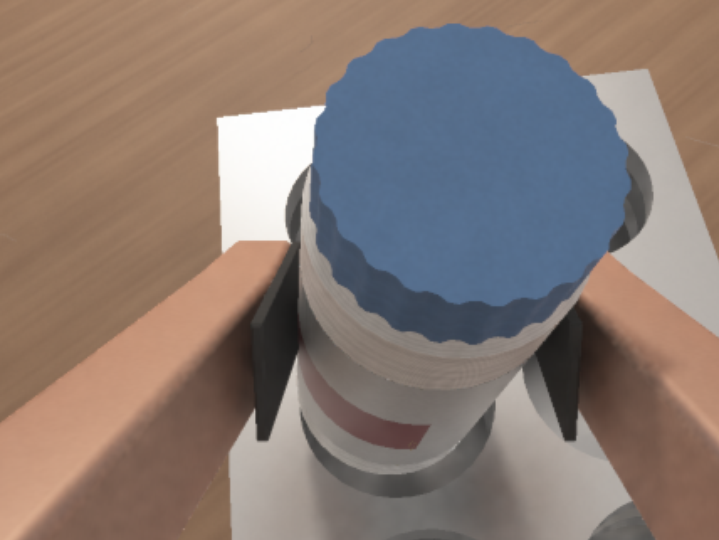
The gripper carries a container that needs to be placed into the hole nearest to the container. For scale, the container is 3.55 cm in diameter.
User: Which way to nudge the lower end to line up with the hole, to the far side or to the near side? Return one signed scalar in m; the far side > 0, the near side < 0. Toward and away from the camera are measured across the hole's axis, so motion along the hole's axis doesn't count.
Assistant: -0.0015

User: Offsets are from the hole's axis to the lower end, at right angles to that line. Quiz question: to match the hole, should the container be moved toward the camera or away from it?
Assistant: Toward it

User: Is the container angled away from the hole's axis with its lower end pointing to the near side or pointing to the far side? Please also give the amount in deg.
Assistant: Far side, 7°

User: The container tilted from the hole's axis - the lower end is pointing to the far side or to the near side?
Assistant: Far side

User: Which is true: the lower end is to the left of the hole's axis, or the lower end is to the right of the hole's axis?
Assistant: Left

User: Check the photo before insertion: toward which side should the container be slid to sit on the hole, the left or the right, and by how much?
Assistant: The right, 1.6 mm

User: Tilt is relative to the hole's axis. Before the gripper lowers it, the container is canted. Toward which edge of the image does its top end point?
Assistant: Right
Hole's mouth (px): [397, 398]
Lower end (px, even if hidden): [388, 383]
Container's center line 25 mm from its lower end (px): [403, 344]
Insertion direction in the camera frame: [0.01, 0.52, 0.86]
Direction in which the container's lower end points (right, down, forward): [-0.13, 0.42, 0.90]
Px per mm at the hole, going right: 5.0
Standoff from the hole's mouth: 0.0045 m
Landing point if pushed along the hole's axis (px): [389, 392]
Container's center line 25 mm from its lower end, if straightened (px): [383, 328]
